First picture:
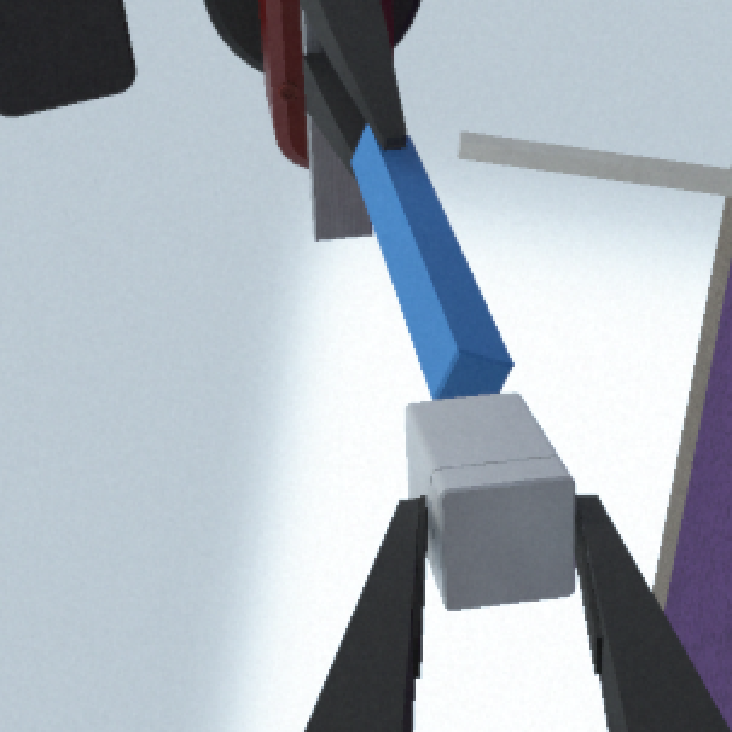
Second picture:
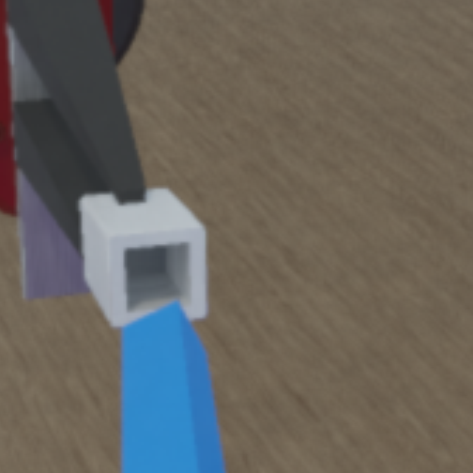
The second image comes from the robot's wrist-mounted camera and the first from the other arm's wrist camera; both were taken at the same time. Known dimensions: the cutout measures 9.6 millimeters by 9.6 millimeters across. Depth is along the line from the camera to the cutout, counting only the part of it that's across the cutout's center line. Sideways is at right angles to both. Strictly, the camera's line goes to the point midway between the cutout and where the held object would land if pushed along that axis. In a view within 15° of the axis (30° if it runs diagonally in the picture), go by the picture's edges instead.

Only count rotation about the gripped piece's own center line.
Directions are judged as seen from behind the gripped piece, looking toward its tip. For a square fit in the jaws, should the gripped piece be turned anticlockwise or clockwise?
Clockwise
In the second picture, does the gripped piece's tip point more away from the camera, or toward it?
Away
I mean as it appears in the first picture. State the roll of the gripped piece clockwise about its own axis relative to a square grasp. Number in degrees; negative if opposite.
24
